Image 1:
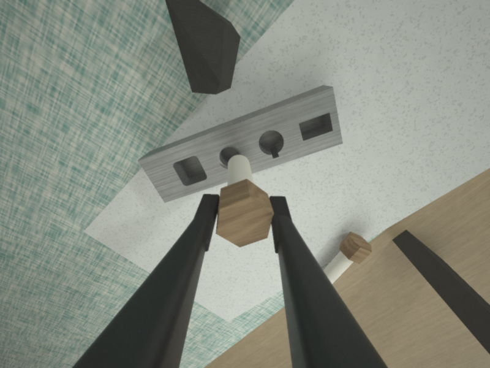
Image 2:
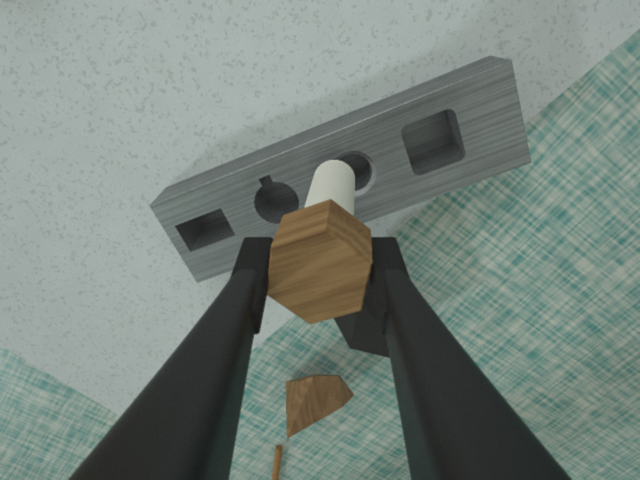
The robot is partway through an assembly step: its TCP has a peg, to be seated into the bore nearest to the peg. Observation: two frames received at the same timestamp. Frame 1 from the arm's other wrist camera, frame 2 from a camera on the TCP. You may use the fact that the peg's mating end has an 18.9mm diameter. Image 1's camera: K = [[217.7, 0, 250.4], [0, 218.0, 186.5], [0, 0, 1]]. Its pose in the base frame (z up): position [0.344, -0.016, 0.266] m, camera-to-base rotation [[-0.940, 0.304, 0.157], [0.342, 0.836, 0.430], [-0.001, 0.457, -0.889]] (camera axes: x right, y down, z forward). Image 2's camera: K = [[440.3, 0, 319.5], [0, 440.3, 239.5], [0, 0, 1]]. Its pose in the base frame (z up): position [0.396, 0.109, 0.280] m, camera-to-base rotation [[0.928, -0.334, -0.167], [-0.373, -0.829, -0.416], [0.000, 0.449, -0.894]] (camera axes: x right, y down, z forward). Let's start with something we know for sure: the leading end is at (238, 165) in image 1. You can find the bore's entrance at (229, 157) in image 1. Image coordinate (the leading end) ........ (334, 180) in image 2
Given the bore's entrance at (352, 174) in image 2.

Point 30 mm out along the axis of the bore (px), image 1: (226, 170)
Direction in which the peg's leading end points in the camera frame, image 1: [-0.08, -0.45, 0.89]
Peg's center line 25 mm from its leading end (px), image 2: (330, 200)
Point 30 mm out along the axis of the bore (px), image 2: (357, 196)
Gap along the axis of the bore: 13.7 mm
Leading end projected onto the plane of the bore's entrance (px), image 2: (333, 170)
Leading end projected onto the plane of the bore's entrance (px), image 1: (239, 159)
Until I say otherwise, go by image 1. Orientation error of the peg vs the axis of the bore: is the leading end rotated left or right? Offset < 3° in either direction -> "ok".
Left
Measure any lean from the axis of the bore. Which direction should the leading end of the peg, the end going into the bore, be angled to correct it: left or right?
right
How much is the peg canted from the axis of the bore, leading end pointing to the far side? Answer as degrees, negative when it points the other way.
+1.4
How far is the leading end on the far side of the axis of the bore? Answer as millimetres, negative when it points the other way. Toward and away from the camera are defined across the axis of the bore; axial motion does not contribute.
0.0
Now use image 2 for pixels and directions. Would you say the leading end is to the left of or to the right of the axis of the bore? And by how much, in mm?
Left, 8.9 mm
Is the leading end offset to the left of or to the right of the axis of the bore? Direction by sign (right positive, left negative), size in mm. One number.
-8.9
